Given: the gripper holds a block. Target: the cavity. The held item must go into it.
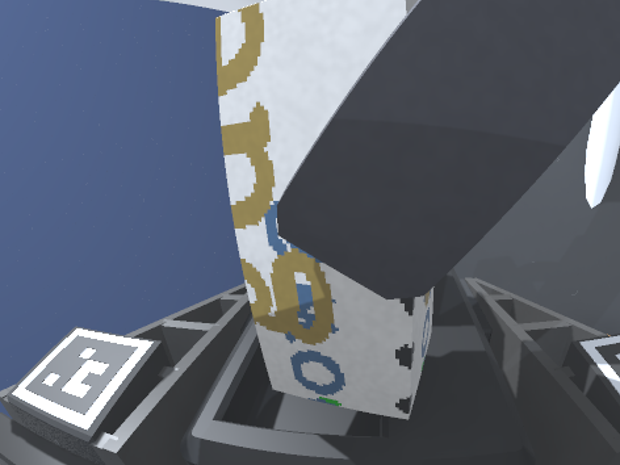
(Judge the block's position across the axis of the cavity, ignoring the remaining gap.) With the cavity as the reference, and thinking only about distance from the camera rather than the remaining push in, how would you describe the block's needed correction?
Further from the camera

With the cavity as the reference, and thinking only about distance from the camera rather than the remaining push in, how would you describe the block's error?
Closer to the camera than the target

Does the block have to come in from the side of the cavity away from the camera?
No

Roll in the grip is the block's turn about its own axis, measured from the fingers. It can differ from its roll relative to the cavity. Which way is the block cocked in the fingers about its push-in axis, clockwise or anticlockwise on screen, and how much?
clockwise, 25°

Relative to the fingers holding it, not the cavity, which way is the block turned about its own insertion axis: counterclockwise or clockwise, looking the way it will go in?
Clockwise

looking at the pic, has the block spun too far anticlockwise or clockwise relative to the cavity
clockwise

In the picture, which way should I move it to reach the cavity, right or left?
left

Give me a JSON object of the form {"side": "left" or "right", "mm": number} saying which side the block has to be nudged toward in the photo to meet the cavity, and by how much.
{"side": "left", "mm": 6.0}

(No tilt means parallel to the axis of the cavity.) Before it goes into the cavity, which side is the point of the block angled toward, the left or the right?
It's angled toward the right.

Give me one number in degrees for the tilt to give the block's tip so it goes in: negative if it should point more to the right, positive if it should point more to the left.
+3°

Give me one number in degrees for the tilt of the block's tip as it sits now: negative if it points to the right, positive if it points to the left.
-3°
